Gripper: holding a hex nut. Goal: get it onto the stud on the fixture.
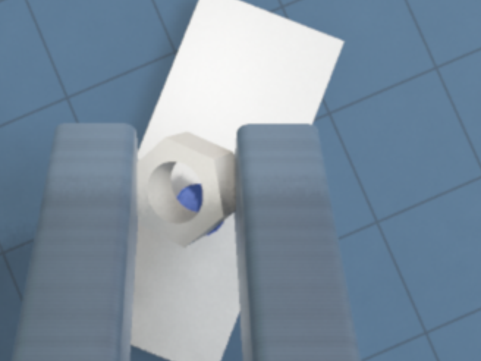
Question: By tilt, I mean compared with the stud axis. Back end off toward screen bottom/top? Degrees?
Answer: Toward screen bottom, 11°
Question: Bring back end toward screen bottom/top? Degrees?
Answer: Toward screen top, 11°
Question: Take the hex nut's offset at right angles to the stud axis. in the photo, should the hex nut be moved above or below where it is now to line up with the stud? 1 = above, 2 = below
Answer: 2
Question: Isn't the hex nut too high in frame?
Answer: Yes
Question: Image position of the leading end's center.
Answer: (197, 183)
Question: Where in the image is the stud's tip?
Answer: (200, 210)
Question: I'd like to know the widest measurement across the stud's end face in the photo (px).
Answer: 53 px
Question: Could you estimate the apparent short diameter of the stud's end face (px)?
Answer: 52 px
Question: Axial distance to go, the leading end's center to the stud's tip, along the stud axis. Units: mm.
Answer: Unclear when looking along the axis: about 0 to 8 mm. A look from the side would help.
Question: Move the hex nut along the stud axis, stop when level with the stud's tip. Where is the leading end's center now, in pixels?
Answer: (196, 183)
